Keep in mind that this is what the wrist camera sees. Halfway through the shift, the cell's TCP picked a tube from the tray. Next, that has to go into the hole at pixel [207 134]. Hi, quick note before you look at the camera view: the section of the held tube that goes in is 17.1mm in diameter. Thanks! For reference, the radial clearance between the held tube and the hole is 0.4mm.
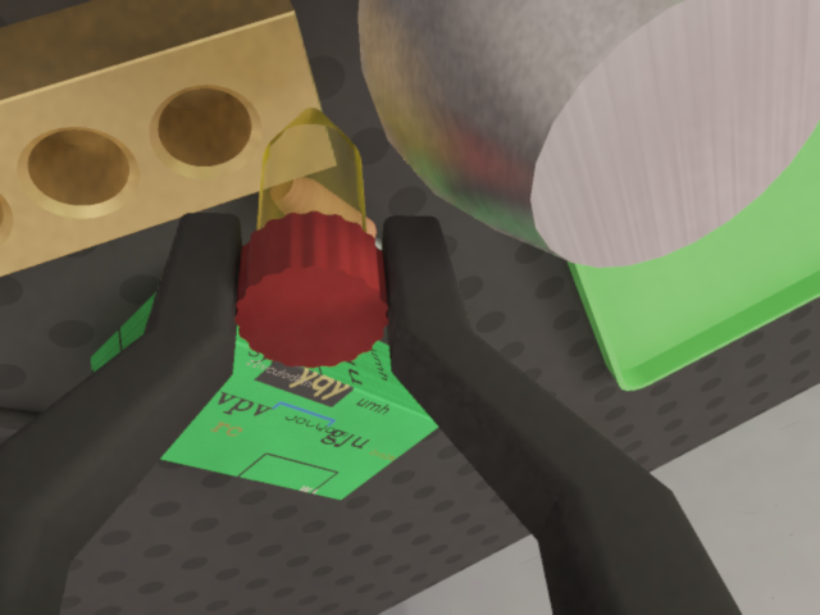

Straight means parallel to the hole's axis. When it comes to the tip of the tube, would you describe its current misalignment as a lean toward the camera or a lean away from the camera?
Away
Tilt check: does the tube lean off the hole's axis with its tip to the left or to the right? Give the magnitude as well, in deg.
13° right
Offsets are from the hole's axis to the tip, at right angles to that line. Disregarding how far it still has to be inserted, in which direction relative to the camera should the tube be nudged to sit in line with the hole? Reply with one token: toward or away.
away
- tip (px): (312, 117)
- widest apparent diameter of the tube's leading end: 23 px
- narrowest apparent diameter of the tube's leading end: 20 px
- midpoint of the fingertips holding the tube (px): (312, 241)
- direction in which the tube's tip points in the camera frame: [-0.09, -0.73, 0.68]
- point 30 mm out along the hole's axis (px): (234, 236)
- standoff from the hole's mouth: 8.1 mm
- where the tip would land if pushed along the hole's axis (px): (302, 94)
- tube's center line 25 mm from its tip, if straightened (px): (348, 201)
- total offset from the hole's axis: 19.9 mm
